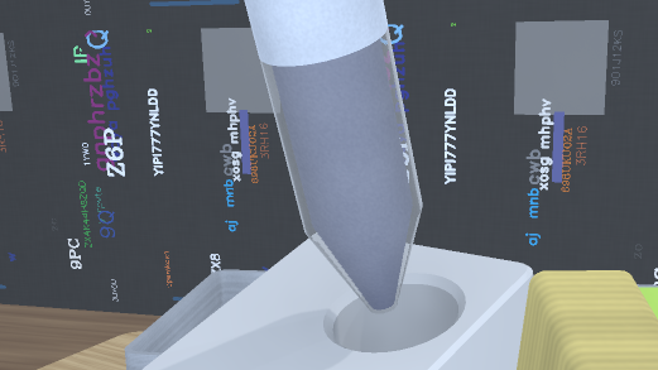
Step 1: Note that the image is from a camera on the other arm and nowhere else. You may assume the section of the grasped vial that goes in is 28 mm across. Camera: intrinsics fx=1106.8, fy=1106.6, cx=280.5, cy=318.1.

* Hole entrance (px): (393, 310)
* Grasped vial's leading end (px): (383, 305)
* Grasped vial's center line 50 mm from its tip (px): (340, 116)
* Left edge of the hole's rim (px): (331, 324)
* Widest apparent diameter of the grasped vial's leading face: 29 px
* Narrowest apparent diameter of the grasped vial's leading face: 15 px
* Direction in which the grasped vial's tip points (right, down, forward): [0.24, 0.83, 0.50]
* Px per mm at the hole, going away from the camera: 2.2
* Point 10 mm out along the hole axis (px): (385, 275)
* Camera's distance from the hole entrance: 26.9 cm
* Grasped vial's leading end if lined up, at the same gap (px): (393, 309)
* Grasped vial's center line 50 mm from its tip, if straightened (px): (340, 116)
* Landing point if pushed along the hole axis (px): (383, 307)

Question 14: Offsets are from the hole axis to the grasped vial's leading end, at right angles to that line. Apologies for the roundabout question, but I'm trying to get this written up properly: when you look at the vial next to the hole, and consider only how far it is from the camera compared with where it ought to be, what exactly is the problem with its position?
It's too far from the camera

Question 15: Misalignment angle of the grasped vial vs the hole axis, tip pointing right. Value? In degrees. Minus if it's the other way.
0
